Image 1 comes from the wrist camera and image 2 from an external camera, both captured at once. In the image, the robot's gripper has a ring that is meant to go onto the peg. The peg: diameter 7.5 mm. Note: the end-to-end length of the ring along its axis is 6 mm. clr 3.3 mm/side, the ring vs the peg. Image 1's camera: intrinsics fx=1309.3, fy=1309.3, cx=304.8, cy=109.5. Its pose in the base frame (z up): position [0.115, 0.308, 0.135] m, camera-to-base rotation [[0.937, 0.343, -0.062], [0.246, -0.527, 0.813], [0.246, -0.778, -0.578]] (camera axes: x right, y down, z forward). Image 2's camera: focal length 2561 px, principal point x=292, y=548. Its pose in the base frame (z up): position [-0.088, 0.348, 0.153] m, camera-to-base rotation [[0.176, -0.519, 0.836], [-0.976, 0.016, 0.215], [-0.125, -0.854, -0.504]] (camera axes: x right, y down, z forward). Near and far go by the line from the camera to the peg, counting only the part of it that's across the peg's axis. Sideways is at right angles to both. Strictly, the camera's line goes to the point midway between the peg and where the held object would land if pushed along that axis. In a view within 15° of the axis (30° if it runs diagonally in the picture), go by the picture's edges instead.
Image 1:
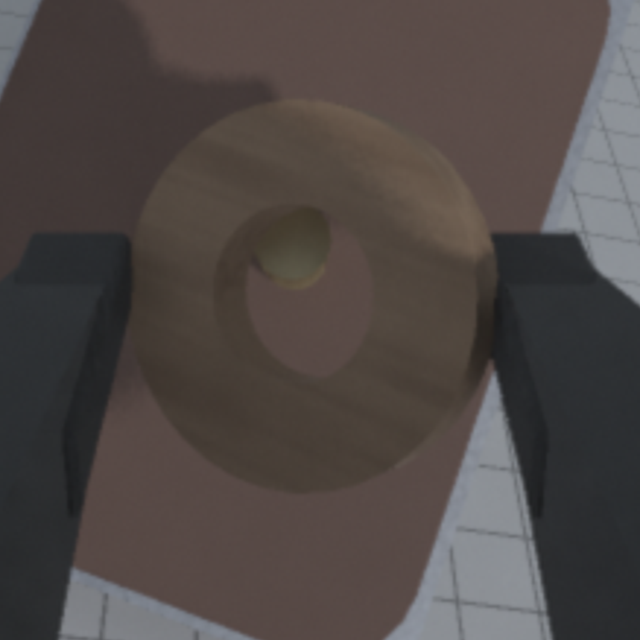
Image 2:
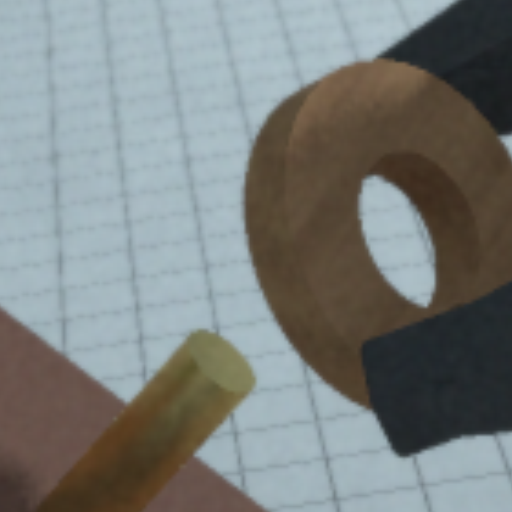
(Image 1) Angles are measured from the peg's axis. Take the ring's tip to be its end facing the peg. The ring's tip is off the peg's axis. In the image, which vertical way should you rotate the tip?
Down
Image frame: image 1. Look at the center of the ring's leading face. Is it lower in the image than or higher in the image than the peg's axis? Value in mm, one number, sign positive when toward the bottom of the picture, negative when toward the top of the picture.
5.5
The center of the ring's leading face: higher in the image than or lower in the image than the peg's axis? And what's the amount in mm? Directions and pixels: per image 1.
5.5 mm lower
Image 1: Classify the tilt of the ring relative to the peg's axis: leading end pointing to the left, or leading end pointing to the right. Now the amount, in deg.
26° right
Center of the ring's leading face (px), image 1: x=321, y=290
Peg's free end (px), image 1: x=292, y=239
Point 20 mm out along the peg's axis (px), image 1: x=289, y=219
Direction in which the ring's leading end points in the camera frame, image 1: [0.44, 0.08, 0.90]
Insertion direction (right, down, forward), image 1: [0.00, 0.18, 0.98]
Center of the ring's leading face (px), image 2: x=376, y=249
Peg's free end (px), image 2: x=221, y=361
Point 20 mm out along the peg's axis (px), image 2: x=360, y=208
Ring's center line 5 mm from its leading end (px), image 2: x=415, y=232
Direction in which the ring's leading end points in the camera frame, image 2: [-0.65, 0.22, 0.73]
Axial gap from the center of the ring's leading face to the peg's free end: 15.9 mm
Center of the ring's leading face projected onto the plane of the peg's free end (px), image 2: x=268, y=368
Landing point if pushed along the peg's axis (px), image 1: x=319, y=297
